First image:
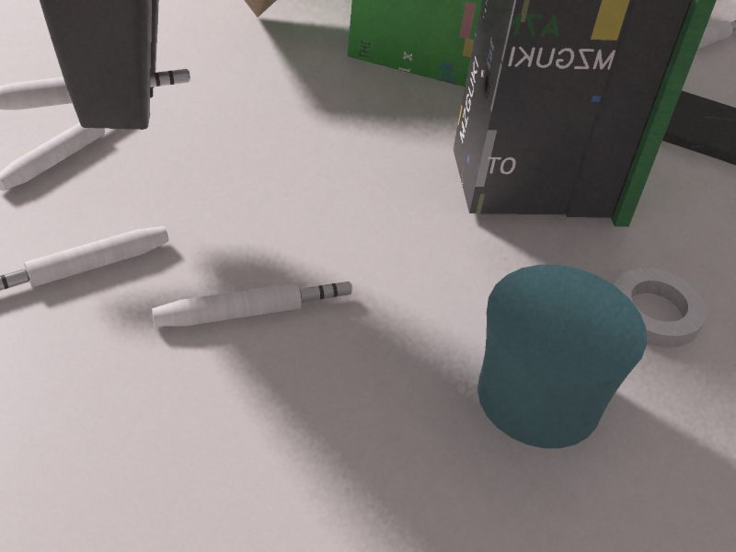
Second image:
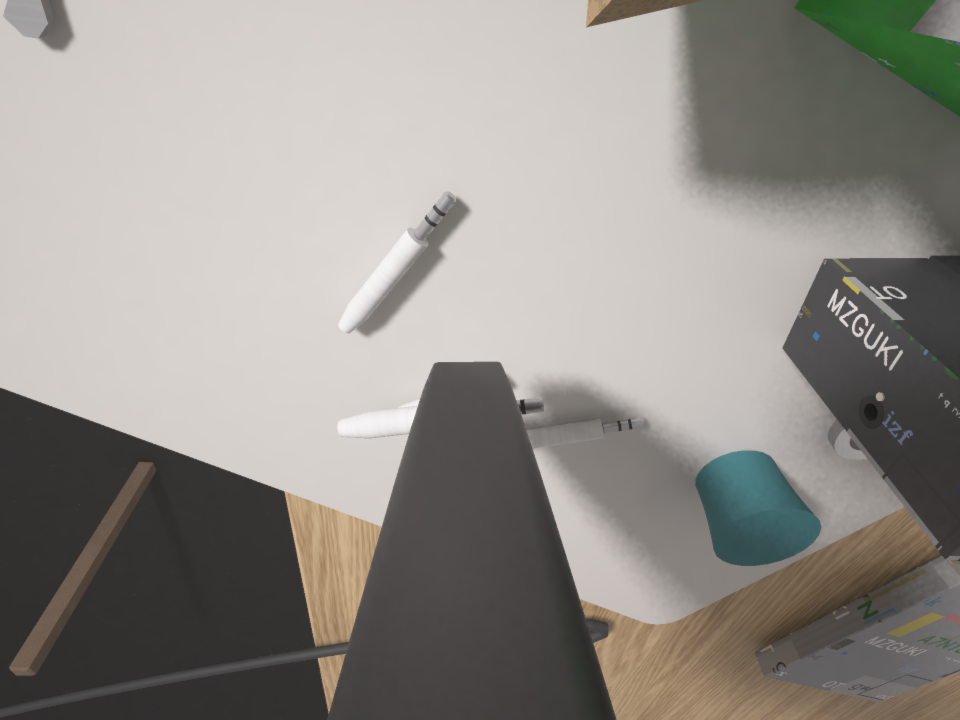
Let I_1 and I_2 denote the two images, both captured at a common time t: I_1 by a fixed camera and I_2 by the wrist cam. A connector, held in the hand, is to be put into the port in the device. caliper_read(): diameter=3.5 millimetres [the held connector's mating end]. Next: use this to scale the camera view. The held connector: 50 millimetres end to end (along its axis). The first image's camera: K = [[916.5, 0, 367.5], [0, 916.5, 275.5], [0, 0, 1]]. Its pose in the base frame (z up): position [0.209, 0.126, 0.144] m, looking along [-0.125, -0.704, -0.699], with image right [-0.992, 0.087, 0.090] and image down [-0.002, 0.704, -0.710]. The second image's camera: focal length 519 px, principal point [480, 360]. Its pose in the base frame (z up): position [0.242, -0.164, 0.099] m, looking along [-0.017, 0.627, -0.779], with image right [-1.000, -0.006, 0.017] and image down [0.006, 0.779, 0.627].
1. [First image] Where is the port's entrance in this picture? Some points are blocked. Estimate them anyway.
[486, 83]

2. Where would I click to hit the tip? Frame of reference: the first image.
[189, 75]

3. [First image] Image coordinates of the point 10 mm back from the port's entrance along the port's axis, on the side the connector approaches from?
[449, 82]

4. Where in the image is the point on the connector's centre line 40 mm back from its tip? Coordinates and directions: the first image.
[26, 95]

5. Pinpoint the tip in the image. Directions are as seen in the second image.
[543, 404]

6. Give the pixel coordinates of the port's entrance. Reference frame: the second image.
[870, 412]

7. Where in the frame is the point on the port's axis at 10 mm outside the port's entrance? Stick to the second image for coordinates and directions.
[828, 412]

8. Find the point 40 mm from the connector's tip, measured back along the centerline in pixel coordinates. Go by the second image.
[379, 423]

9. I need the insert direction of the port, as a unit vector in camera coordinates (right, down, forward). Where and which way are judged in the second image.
[1.00, -0.01, 0.02]

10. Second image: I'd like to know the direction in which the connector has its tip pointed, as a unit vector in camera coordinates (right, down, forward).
[0.98, -0.13, -0.15]

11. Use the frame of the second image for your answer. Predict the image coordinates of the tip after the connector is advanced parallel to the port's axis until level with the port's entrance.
[871, 402]

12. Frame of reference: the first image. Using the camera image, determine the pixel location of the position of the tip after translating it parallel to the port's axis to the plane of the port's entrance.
[484, 84]

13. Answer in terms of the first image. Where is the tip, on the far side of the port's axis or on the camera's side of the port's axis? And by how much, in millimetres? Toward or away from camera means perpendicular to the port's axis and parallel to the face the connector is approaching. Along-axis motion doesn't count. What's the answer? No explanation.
Far side, 2 mm

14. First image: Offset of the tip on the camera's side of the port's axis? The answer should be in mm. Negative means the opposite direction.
-2

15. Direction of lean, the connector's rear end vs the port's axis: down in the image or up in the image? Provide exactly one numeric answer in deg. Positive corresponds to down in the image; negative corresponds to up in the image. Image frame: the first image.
+9

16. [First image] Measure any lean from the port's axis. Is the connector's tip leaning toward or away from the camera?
It's leaning away from the camera.

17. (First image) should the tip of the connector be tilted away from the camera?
no
